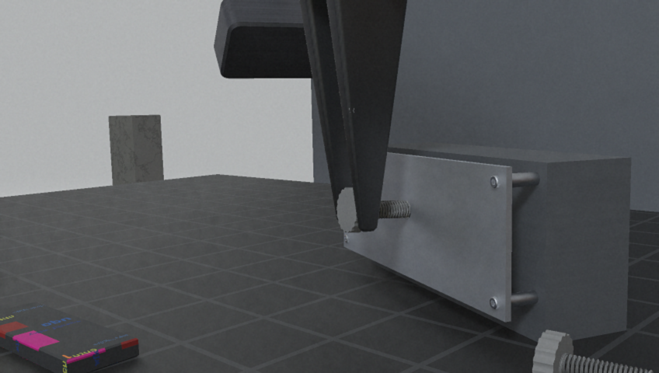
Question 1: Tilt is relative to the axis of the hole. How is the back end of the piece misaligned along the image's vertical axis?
Tilted up
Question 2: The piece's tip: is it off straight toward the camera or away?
Away, by 3.5°.
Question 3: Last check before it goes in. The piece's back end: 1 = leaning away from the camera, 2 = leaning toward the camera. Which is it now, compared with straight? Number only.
2
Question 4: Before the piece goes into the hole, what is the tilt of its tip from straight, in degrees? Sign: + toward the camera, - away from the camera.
-3.5°
